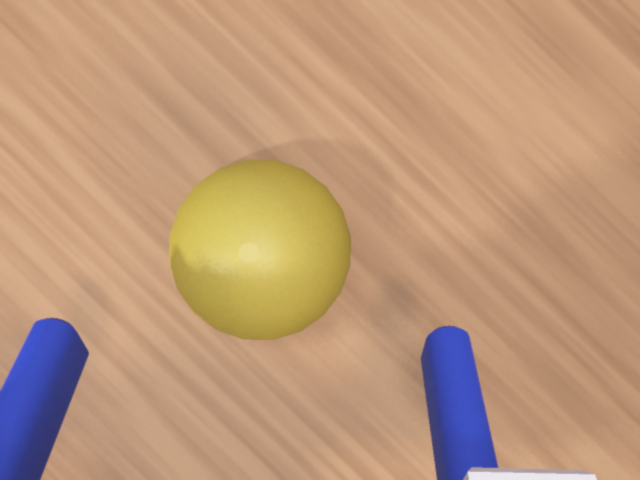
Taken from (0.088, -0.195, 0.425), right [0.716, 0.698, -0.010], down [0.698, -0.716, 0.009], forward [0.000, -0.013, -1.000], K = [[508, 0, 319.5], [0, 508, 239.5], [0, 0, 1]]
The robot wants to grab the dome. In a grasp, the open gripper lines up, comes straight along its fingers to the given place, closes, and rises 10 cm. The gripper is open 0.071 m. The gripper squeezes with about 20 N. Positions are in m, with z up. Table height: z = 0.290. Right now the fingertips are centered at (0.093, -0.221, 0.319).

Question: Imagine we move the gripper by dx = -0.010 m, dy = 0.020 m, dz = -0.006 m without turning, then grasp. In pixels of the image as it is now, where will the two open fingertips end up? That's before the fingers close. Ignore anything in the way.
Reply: (128, 234) and (448, 240)

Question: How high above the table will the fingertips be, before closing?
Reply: 0.023 m

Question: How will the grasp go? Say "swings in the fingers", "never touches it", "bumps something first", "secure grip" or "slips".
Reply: slips

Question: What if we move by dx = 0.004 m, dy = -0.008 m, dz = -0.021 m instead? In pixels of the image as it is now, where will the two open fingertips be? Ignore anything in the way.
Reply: (114, 353) and (397, 359)

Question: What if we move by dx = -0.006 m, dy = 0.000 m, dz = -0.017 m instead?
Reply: (101, 306) and (392, 312)
